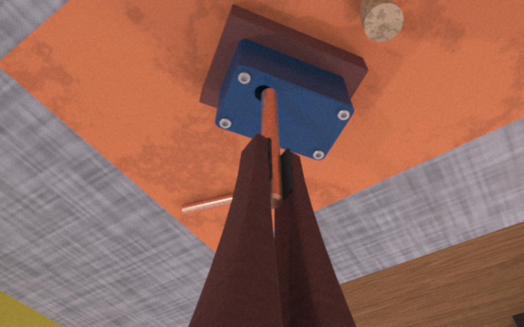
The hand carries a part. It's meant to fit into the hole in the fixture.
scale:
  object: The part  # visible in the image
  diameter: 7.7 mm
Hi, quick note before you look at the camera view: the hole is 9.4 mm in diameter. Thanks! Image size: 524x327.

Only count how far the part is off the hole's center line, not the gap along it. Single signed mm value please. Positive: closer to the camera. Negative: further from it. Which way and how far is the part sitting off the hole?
3.9
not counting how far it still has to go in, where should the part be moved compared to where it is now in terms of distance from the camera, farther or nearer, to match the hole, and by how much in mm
farther, 3.9 mm
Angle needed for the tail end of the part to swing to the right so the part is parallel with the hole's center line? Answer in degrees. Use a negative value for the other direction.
0
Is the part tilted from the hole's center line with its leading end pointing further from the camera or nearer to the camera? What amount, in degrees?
0 degrees
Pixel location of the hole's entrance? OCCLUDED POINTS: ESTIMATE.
(263, 93)
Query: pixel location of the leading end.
(269, 94)
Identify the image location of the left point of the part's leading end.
(263, 94)
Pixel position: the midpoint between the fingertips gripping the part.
(270, 152)
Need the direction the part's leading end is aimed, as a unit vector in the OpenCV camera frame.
[0.00, -0.63, 0.78]
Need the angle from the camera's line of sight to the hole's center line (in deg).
29 degrees
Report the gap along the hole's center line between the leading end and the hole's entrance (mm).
7.2 mm
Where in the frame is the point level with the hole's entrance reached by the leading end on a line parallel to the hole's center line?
(268, 87)
